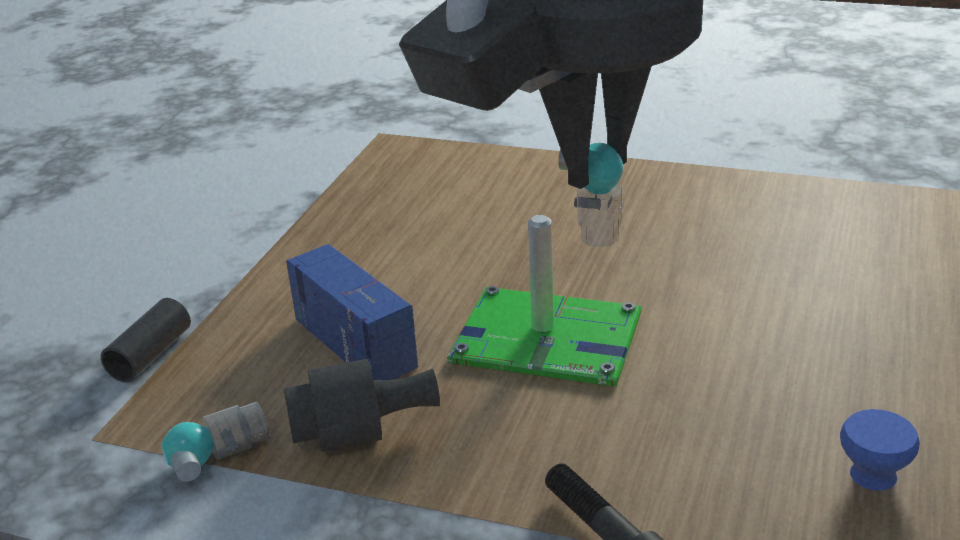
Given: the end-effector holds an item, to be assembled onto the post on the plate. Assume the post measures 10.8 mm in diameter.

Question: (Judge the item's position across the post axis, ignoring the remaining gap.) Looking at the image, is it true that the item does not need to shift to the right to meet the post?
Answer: Yes

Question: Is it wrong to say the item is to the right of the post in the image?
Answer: No

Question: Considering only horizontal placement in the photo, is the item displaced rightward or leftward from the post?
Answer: It's displaced rightward.

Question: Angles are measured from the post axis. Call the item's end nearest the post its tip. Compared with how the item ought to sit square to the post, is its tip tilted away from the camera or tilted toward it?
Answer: Toward it

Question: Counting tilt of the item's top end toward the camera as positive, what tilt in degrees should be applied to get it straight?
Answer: 2.3°

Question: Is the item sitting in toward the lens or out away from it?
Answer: in

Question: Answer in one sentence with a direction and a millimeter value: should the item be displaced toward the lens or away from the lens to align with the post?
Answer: It should be displaced 21 mm away from the lens.

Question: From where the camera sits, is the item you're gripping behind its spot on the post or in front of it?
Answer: In front
